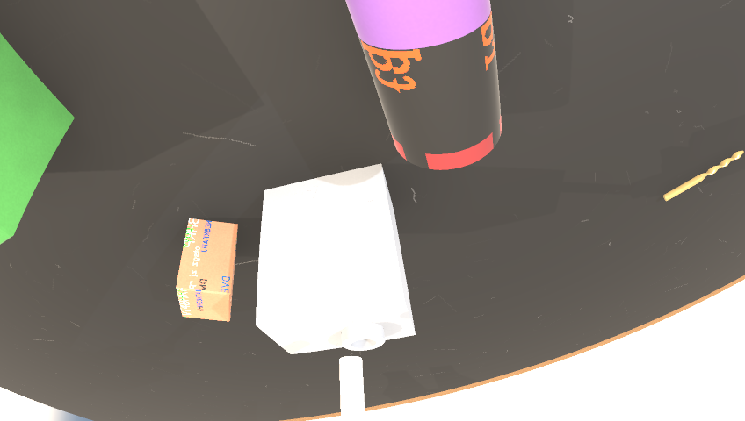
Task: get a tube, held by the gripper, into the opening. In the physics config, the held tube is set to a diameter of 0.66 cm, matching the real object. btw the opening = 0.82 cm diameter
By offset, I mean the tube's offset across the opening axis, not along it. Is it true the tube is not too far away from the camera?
Yes
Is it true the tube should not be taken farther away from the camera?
No
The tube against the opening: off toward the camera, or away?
toward the camera
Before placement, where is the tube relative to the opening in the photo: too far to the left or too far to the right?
It's too far to the left.
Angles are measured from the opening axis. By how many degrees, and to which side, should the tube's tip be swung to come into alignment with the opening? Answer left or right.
3 degrees, left
